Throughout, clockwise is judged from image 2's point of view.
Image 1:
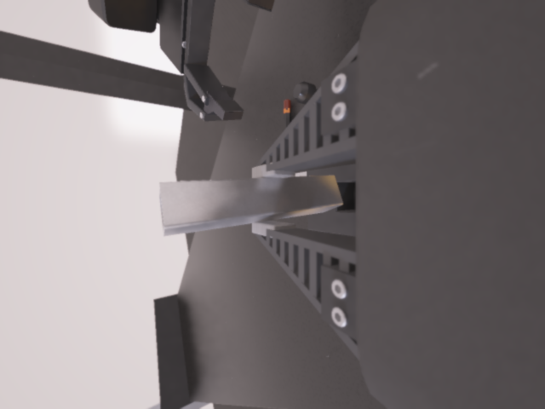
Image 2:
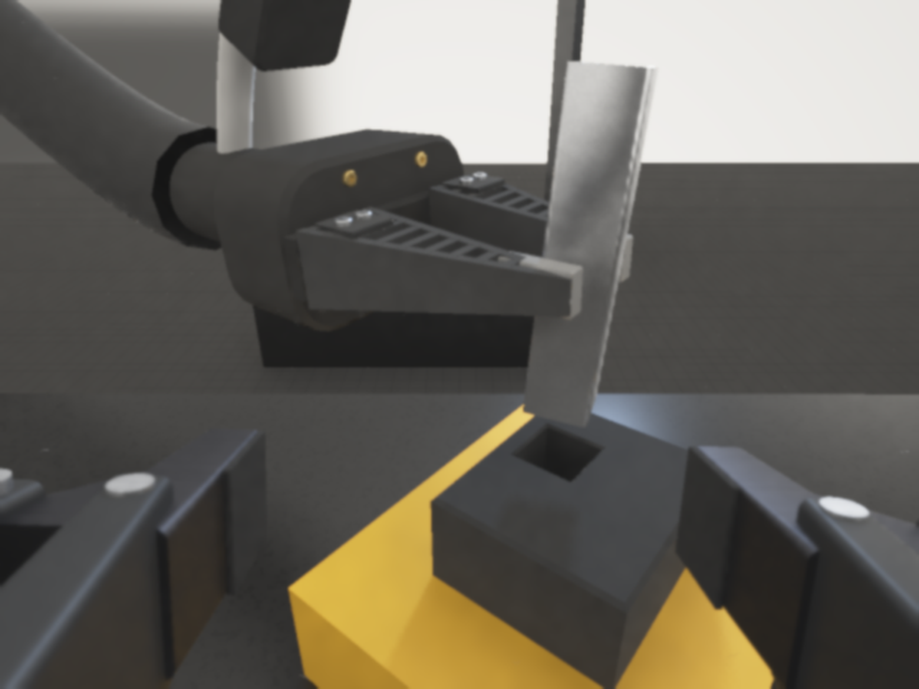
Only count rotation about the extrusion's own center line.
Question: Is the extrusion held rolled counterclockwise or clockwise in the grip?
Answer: Counterclockwise
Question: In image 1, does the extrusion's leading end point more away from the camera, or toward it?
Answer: Away
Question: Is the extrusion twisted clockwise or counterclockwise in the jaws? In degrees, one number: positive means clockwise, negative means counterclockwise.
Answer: -18
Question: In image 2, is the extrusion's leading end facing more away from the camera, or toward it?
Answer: Away
